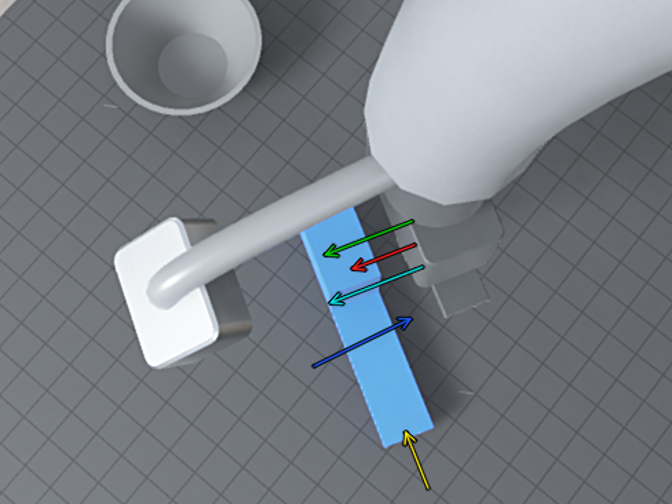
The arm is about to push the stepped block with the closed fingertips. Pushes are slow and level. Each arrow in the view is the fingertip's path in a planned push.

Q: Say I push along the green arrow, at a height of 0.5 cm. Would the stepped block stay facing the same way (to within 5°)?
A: No.
